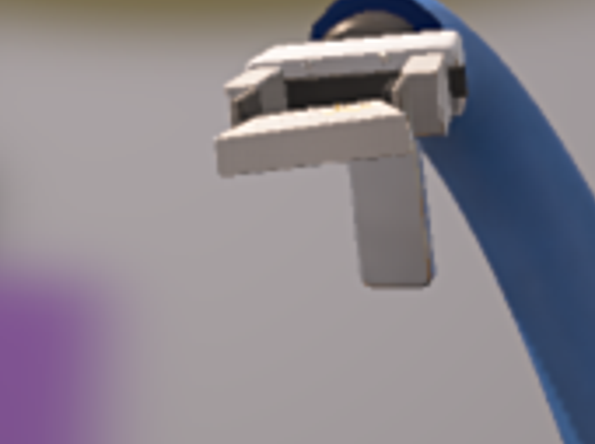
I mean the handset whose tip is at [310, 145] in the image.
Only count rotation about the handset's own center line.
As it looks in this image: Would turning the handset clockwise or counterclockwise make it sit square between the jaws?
Clockwise
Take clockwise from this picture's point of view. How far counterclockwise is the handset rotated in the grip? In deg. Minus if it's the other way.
4
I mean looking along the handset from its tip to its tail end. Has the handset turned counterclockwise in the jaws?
Yes
